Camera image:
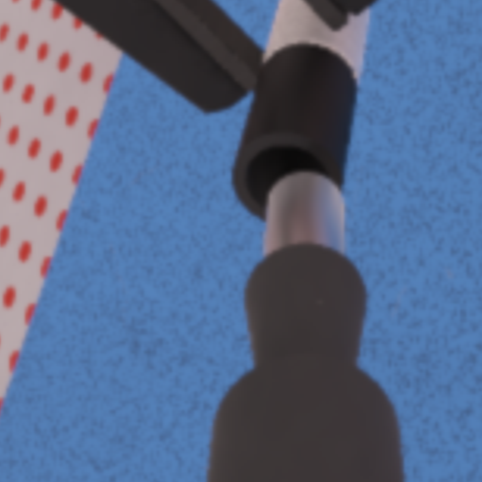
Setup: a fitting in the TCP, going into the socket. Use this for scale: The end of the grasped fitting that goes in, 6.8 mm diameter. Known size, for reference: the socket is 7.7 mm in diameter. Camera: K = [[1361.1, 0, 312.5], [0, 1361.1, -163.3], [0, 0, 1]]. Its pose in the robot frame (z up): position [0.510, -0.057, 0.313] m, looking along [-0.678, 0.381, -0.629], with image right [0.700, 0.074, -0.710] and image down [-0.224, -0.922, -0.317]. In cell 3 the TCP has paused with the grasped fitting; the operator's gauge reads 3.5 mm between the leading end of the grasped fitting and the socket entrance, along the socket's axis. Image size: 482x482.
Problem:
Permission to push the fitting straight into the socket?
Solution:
No. Tilt the fitting's tail end 5 degrees left and 10 degrees away from the camera, pivoting on its tip. Shift the fitting 2.1 mm left. Then push it straight in.
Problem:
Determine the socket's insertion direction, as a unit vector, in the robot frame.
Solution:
[-0.47, 0.69, -0.55]
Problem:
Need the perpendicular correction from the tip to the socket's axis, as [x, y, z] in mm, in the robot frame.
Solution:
[-1.6, 0.0, 1.4]
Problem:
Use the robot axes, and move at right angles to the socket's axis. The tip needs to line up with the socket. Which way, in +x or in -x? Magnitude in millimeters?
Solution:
-x, 1.6 mm
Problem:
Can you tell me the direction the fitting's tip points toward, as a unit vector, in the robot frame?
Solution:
[-0.62, 0.56, -0.54]
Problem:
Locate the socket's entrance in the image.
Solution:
(286, 181)
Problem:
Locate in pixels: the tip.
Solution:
(305, 206)
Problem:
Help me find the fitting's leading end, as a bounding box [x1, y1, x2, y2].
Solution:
[266, 170, 343, 241]
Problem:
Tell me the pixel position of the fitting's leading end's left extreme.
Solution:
(267, 199)
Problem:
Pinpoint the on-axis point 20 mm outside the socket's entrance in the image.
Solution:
(253, 334)
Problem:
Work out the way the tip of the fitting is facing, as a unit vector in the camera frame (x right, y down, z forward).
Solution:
[-0.01, -0.21, 0.98]
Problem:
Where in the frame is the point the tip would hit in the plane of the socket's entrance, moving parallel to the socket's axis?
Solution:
(309, 182)
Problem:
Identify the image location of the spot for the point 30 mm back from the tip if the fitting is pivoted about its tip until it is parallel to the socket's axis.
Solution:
(253, 475)
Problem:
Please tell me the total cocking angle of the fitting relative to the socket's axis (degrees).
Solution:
11 degrees
